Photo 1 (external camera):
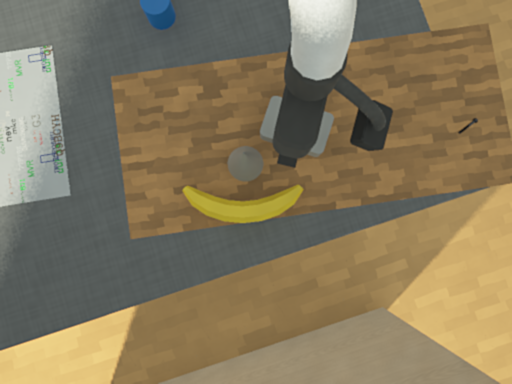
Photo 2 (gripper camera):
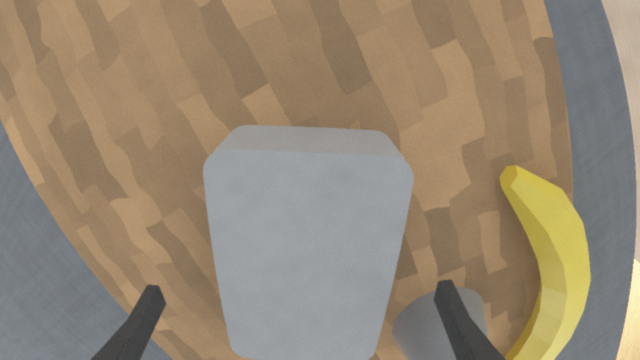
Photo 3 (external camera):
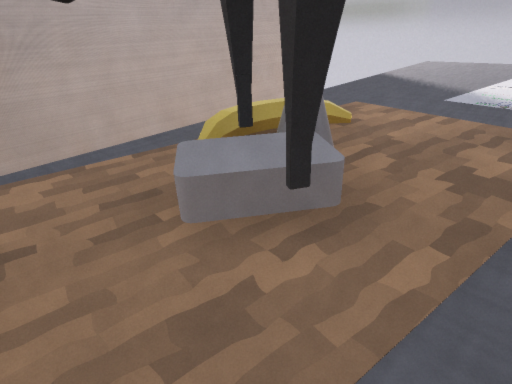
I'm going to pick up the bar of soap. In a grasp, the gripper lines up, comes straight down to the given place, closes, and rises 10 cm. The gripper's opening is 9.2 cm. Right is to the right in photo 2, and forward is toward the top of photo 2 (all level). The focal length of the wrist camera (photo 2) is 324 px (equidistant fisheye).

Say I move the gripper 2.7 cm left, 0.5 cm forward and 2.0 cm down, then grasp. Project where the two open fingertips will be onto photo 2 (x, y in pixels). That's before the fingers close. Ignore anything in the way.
(121, 246) and (349, 247)

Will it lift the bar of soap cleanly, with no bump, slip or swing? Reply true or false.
false
